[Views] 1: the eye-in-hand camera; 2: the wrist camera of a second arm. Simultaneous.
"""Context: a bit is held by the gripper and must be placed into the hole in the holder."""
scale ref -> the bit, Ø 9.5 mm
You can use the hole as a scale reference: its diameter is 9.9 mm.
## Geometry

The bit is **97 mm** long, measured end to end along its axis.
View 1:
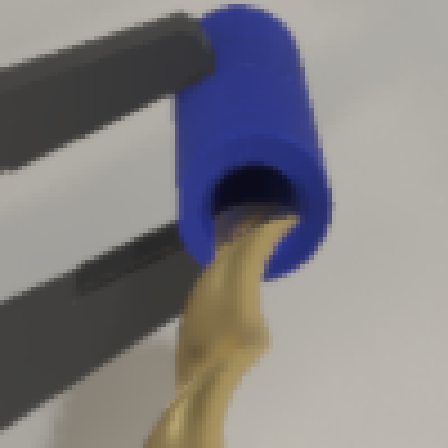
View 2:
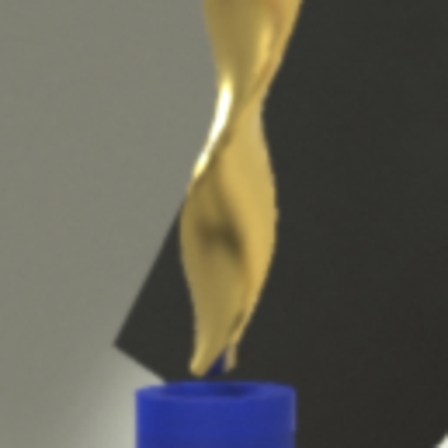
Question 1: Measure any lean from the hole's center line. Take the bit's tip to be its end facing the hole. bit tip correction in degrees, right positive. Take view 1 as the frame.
-12
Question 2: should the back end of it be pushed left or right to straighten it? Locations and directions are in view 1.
right
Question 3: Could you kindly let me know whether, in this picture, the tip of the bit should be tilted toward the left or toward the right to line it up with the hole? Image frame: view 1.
The tip should be tilted toward the left.
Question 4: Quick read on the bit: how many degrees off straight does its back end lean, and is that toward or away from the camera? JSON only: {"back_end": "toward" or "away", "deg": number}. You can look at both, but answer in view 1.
{"back_end": "away", "deg": 10}
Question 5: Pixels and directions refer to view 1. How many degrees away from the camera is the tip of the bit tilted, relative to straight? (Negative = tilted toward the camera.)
-10°
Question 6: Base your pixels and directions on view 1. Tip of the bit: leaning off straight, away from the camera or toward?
Toward
